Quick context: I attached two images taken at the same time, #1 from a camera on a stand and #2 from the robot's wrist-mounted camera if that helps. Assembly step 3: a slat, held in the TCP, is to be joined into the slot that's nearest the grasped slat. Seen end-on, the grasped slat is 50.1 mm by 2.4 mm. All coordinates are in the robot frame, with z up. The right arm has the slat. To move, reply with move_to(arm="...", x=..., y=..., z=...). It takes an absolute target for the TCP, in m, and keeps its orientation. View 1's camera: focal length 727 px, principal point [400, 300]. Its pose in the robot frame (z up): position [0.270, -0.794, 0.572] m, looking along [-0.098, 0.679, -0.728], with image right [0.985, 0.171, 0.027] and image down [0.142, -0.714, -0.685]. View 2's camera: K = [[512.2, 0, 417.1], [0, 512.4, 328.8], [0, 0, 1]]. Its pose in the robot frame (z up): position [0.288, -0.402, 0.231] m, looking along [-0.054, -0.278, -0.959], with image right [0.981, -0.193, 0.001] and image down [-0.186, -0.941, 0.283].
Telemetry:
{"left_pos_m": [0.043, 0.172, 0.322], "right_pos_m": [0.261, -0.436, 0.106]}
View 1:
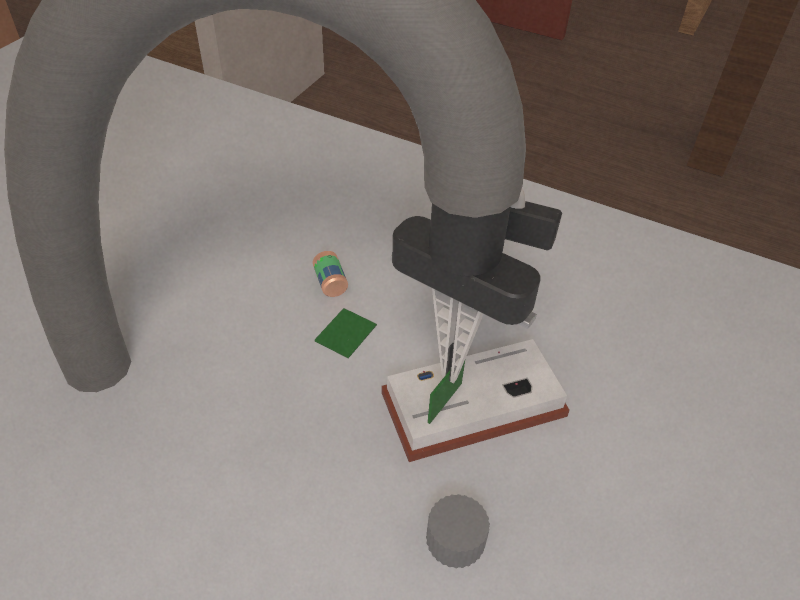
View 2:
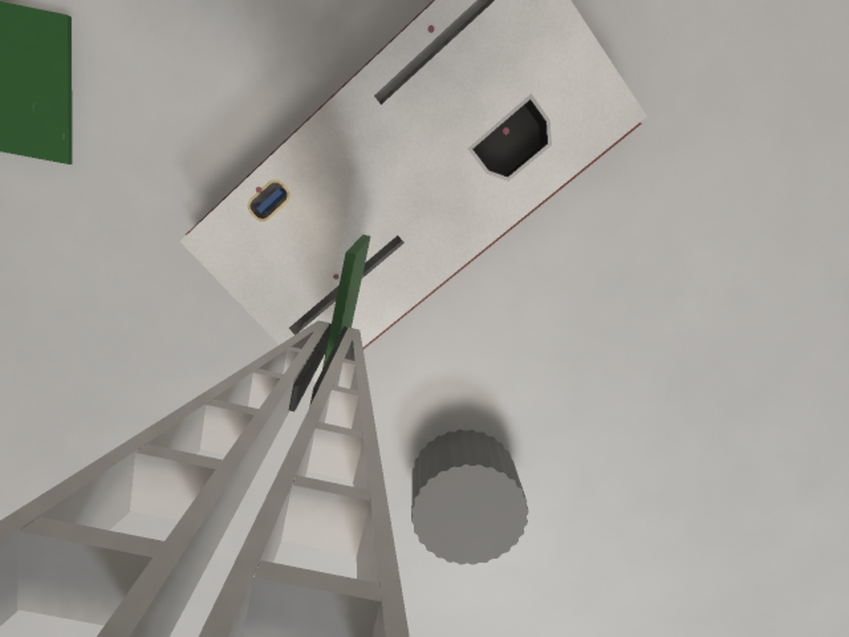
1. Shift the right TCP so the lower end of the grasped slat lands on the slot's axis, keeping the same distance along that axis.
move_to(arm="right", x=0.258, y=-0.431, z=0.106)
